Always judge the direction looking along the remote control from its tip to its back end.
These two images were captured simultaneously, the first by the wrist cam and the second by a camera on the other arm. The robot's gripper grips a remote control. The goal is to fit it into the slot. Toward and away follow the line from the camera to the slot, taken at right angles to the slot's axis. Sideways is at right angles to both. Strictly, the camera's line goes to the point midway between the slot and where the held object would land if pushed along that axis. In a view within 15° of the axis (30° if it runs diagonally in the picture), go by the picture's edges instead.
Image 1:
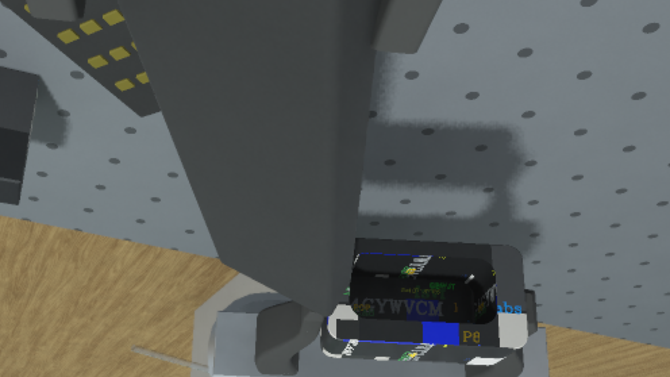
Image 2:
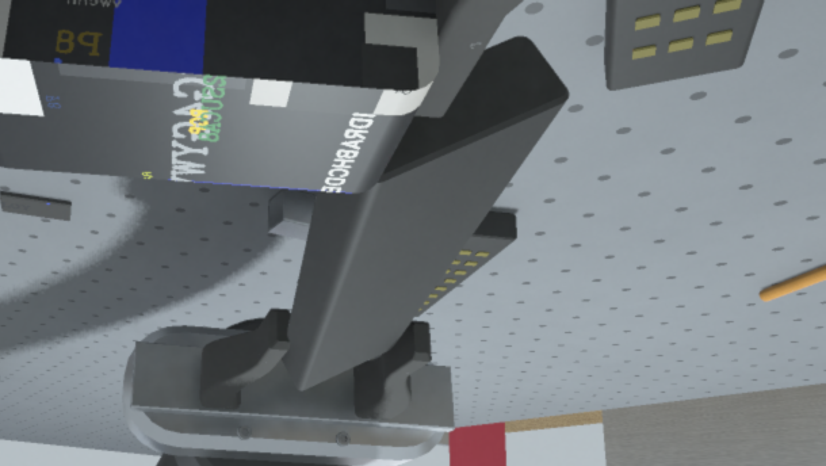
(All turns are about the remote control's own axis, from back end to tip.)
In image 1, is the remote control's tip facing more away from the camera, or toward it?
away
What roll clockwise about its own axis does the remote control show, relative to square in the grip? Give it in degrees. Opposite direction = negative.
-27.3
